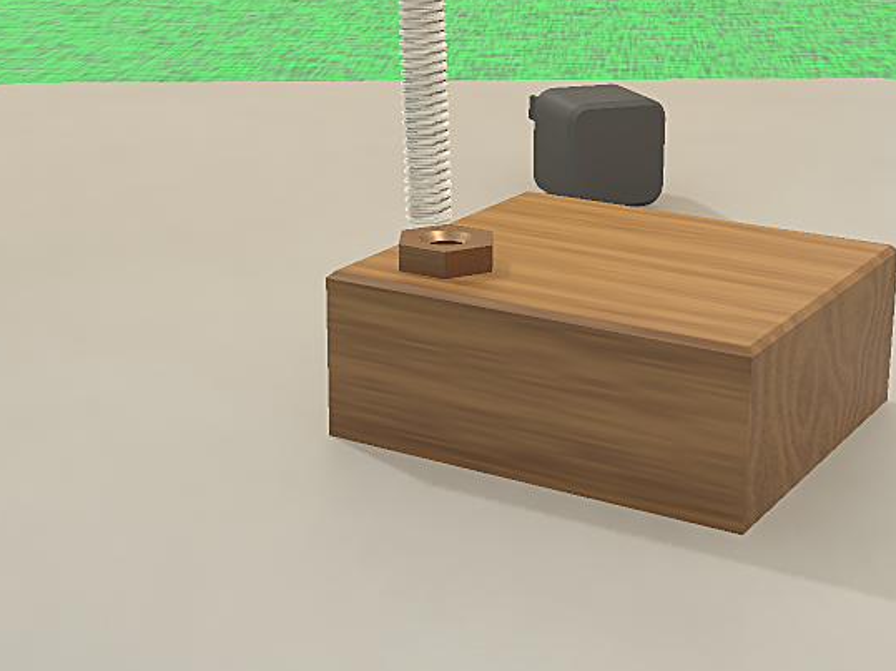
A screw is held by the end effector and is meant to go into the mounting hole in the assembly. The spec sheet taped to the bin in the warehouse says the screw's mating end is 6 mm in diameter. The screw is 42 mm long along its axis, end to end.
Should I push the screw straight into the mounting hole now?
No. Shift the screw 2.4 mm right and 67.5 mm farther from the camera. Then slide it straight in.
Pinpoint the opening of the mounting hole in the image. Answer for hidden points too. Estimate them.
(446, 237)
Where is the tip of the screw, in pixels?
(429, 218)
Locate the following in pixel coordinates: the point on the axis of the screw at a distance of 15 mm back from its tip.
(425, 100)
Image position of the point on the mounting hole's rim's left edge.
(427, 237)
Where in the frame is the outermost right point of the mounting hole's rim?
(465, 237)
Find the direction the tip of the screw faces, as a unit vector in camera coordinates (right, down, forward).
[0.02, 0.95, 0.31]
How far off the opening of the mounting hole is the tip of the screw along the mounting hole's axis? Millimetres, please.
21.1 mm
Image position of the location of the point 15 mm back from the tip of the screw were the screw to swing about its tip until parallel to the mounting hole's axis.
(429, 99)
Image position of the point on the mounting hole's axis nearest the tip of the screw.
(446, 111)
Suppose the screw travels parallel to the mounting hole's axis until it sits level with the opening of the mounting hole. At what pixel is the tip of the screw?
(429, 377)
